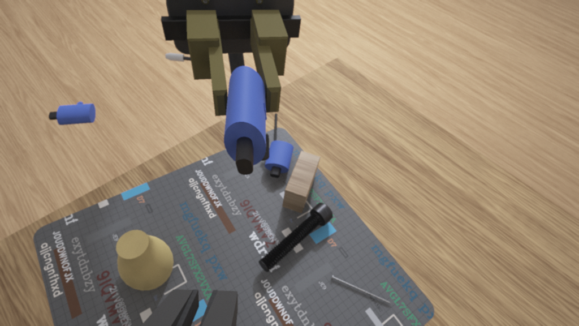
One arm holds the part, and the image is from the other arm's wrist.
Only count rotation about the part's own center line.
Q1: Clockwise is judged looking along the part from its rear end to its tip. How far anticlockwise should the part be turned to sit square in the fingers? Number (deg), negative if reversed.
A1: 8
